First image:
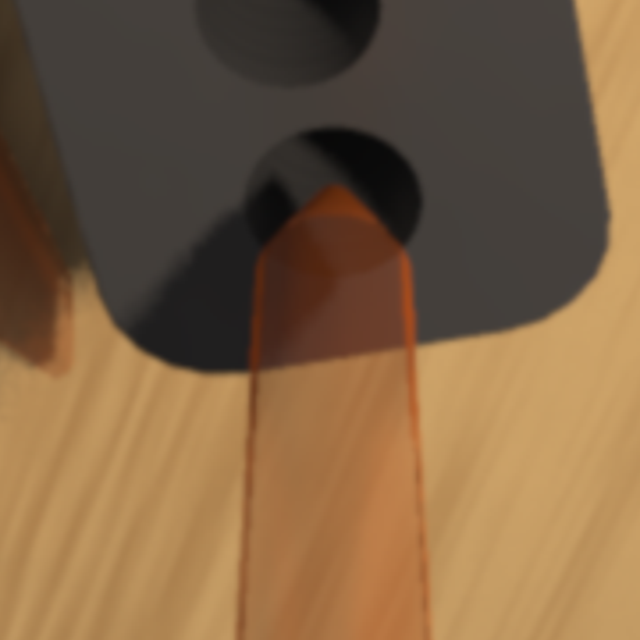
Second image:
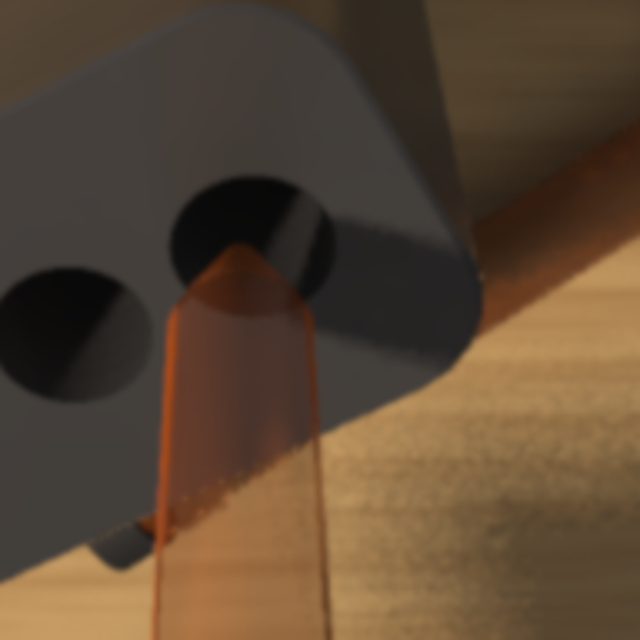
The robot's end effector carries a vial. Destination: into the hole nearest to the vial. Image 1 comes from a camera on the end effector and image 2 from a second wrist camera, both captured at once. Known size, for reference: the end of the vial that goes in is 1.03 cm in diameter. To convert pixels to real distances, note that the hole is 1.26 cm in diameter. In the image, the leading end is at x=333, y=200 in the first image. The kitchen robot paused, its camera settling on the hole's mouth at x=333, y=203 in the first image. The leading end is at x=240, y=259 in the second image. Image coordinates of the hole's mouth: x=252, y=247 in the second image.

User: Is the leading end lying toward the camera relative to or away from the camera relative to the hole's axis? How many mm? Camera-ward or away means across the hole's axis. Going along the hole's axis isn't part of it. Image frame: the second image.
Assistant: Away, 0.3 mm
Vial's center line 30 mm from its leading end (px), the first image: x=333, y=502
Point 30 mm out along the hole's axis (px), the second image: x=257, y=524
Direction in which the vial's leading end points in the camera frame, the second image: [-0.01, -0.40, 0.92]
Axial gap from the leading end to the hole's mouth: 1.1 mm
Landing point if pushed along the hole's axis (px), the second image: x=240, y=250
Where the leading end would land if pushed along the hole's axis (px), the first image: x=333, y=191
